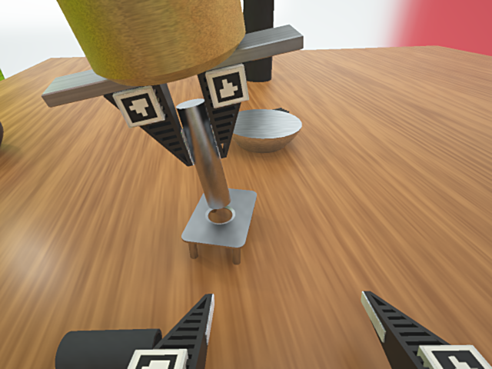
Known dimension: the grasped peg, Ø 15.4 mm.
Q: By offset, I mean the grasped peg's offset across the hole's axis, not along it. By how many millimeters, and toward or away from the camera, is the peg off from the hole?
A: 1.9 mm away from the camera.
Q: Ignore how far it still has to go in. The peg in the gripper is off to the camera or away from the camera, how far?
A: Away from the camera, 1.9 mm.
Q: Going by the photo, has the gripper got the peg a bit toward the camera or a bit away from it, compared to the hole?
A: A bit away from the camera, 1.9 mm.
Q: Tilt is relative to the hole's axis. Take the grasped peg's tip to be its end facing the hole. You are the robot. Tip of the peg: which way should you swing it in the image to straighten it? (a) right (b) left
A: b
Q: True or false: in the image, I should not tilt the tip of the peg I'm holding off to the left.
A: False
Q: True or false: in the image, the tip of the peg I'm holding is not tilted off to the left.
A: True
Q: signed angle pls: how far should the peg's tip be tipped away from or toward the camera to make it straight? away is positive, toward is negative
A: +4°
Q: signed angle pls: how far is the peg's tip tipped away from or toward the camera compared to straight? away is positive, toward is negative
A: -4°
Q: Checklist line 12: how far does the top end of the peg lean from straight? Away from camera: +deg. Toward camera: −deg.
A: 4°
